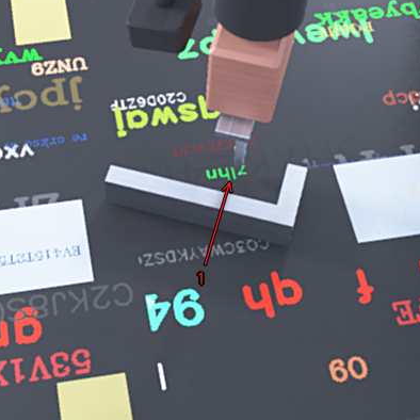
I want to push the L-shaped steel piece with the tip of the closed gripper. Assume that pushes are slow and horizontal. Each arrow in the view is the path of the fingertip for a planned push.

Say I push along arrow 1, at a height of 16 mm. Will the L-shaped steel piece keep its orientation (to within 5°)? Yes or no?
No
